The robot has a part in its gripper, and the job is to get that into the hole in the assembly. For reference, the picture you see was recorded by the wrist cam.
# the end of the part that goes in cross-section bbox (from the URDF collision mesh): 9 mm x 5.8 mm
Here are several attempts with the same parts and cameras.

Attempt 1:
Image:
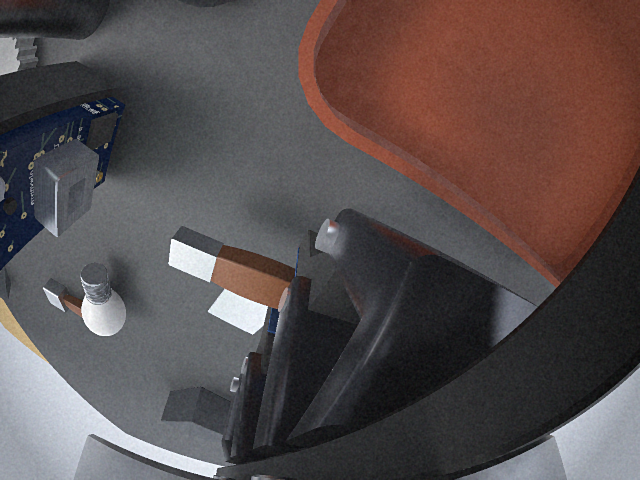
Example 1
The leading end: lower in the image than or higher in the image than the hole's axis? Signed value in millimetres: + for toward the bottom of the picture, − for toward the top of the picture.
-4.1
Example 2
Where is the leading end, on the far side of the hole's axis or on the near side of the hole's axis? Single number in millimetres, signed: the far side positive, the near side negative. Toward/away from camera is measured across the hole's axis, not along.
+3.3
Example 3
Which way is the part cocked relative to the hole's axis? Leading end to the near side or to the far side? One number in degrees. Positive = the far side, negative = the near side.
+8
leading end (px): (174, 245)
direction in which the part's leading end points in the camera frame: [-0.90, -0.37, -0.22]

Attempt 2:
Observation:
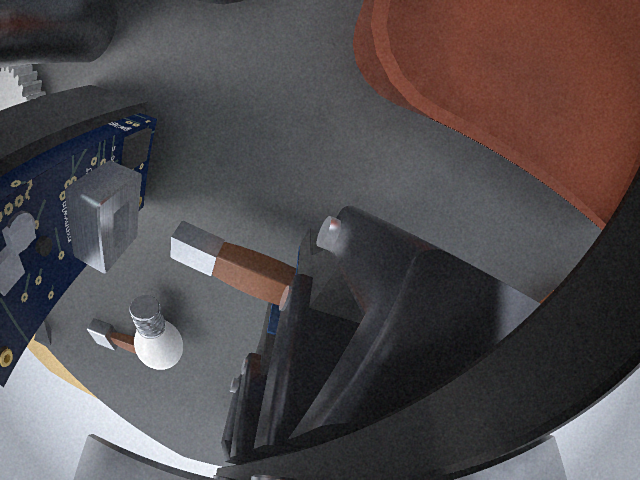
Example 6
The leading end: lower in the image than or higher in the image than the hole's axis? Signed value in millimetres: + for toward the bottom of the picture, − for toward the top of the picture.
-2.1
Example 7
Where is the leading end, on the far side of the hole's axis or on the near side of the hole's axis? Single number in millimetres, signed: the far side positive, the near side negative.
+10.1
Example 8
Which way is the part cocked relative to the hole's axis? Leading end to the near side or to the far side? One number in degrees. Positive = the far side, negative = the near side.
-1
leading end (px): (175, 239)
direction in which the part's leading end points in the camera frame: [-0.89, -0.40, -0.23]

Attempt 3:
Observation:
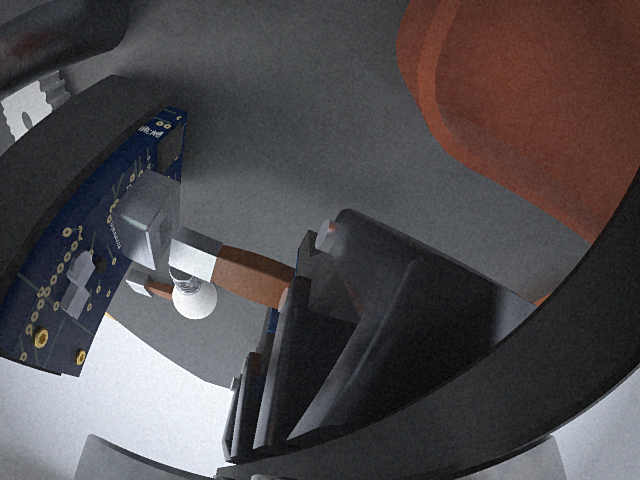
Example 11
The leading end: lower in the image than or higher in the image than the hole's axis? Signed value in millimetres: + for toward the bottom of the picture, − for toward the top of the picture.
+3.0
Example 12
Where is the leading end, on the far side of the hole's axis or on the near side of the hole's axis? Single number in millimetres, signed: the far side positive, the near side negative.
+2.5
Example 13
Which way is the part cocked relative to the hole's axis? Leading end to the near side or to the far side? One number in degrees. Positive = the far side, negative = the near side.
0
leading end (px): (174, 245)
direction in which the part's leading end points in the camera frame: [-0.90, -0.37, -0.22]

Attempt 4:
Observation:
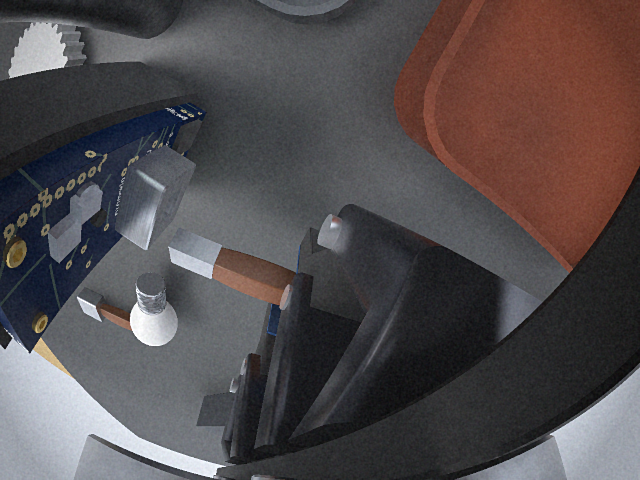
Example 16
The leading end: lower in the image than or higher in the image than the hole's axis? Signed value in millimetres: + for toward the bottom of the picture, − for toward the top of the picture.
+7.3
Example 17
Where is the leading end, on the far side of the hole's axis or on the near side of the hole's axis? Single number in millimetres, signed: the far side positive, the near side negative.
+5.2
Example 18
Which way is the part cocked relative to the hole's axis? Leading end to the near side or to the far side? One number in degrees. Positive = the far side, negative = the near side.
+6
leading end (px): (174, 245)
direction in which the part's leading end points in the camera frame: [-0.90, -0.37, -0.22]

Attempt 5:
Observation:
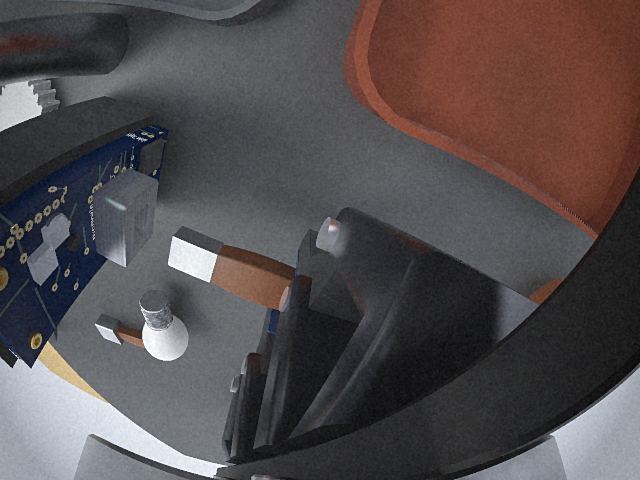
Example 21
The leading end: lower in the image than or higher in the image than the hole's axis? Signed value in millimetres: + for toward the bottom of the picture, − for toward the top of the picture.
+1.3
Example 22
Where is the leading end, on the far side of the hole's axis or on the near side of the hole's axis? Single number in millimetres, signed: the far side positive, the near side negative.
+1.5
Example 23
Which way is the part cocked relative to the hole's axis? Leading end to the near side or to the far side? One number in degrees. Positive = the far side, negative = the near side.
0
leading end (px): (174, 245)
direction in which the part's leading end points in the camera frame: [-0.90, -0.37, -0.22]

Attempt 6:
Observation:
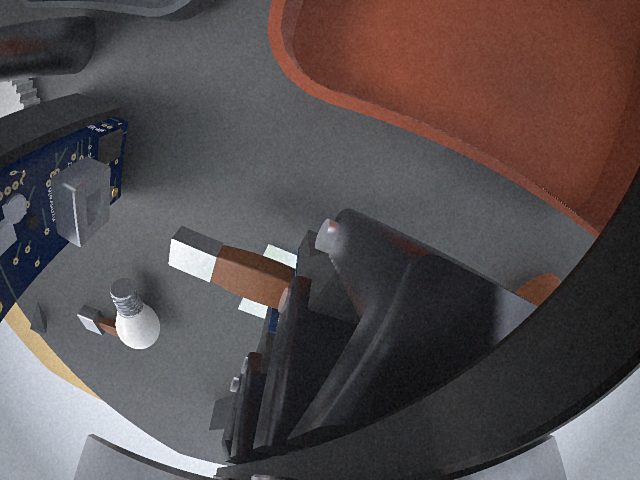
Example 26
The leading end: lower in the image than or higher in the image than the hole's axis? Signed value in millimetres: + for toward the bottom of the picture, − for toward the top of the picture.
0.0
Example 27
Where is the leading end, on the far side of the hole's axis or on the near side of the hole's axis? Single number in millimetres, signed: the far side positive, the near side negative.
0.0
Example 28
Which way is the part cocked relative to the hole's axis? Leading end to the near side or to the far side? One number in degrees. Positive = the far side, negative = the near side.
0
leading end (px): (174, 245)
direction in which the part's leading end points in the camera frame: [-0.90, -0.37, -0.22]

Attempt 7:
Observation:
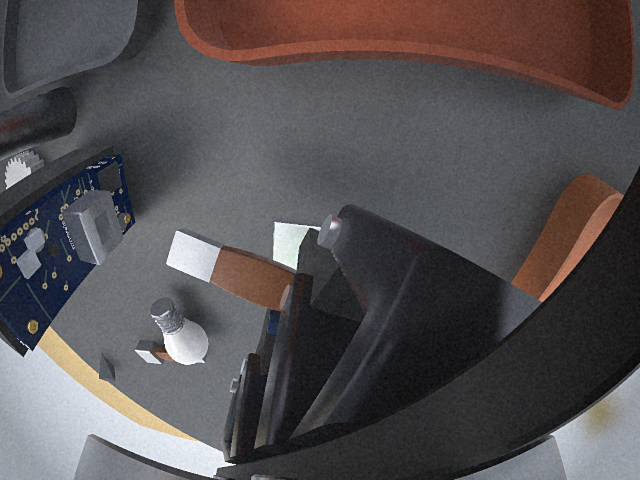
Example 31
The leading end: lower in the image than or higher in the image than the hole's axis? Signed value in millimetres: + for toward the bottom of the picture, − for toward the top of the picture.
+2.3
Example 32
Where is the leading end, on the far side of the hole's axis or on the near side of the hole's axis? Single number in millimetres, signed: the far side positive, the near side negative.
-5.6
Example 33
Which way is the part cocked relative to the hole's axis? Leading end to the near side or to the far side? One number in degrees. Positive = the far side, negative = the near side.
-13
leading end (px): (174, 245)
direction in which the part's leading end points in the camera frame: [-0.90, -0.37, -0.22]
